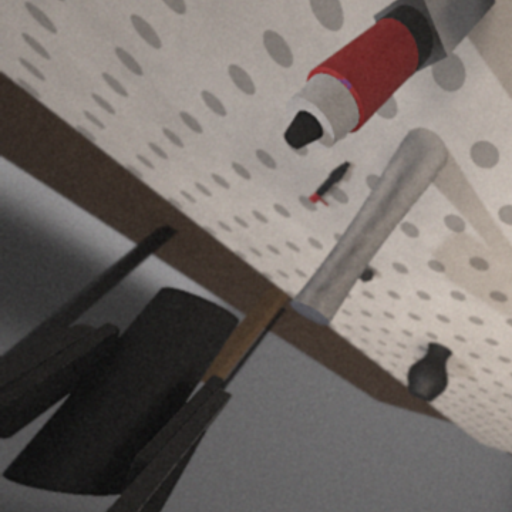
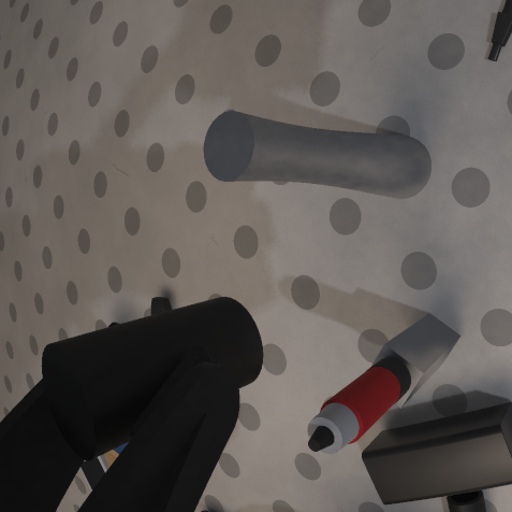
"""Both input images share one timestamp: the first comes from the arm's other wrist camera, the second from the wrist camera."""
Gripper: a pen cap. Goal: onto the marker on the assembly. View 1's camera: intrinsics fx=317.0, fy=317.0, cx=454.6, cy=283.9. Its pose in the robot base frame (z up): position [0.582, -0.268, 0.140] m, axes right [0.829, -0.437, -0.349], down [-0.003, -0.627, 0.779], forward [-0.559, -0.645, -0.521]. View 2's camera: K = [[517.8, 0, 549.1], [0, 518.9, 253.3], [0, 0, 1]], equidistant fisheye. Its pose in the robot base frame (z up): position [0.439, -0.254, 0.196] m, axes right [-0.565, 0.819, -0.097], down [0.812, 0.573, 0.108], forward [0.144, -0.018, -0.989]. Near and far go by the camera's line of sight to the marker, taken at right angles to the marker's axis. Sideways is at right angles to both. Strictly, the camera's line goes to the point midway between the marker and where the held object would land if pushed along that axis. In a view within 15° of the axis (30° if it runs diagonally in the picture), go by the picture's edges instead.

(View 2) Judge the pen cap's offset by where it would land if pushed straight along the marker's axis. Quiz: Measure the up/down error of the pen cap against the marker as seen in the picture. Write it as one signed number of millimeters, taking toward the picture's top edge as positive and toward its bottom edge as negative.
+27 mm
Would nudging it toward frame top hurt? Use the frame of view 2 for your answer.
Yes
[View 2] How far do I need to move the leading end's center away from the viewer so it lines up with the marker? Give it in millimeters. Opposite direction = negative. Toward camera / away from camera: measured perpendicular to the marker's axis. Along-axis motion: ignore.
21
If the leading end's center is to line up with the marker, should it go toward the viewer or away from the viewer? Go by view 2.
Away
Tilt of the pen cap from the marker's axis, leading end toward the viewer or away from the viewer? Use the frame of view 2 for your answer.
Toward
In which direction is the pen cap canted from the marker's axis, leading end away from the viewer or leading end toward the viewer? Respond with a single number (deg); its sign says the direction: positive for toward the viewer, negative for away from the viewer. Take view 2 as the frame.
6
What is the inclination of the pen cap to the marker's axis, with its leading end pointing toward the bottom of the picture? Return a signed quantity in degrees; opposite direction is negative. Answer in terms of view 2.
3
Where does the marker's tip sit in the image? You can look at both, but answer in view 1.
[292, 140]
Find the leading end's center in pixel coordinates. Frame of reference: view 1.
[202, 305]
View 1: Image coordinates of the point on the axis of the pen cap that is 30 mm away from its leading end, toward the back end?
[93, 450]
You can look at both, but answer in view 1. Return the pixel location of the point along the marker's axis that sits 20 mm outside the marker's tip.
[211, 211]
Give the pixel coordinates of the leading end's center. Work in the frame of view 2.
[232, 341]
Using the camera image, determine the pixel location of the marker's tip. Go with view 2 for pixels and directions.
[313, 445]
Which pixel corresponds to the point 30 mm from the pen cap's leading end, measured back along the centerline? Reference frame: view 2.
[93, 393]
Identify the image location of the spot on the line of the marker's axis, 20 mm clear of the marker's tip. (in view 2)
[269, 484]
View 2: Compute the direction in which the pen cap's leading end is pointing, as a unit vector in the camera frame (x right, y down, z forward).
[0.21, -0.12, 0.97]
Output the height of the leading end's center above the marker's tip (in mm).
27 mm
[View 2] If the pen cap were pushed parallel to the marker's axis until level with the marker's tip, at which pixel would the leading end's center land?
[308, 310]
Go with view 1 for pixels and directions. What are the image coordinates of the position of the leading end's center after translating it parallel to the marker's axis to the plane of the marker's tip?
[279, 224]
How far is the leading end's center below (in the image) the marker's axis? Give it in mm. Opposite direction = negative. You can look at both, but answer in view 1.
9
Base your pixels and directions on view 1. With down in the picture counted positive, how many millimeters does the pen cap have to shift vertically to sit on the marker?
-9 mm
